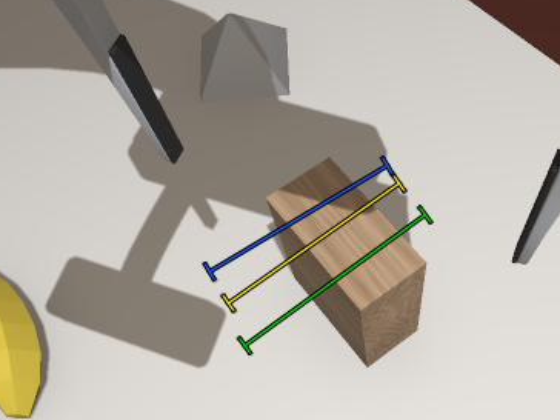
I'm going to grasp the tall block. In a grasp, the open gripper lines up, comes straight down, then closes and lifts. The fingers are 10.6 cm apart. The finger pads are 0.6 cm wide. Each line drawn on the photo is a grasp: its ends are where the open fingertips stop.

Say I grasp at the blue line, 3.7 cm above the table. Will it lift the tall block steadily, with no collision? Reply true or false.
false
